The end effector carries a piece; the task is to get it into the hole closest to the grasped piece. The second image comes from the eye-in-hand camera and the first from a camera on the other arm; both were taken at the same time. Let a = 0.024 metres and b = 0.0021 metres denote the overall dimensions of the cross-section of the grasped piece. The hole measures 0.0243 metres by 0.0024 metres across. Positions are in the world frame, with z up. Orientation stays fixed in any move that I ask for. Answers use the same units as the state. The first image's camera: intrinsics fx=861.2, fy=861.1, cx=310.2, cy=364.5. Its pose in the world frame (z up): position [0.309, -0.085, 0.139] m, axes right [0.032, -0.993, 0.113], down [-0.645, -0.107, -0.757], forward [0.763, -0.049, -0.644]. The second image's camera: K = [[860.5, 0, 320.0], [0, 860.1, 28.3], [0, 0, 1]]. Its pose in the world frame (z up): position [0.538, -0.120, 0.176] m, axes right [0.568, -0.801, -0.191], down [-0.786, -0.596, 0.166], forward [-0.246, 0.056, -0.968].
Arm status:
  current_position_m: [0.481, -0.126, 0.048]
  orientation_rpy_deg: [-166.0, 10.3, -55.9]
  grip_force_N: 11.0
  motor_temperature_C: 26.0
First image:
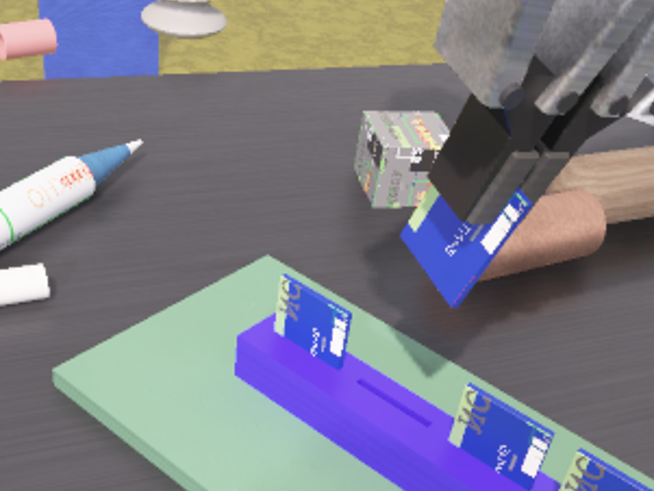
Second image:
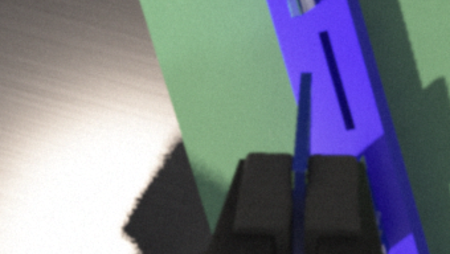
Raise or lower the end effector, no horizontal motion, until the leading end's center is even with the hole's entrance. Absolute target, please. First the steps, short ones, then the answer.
Now at [0.481, -0.126, 0.048]
Move by [0.000, 0.000, -0.042]
x: 0.481 + 0.000 = 0.481
y: -0.126 + 0.000 = -0.126
z: 0.048 - 0.042 = 0.006
Answer: [0.481, -0.126, 0.006]

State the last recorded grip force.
11.0 N
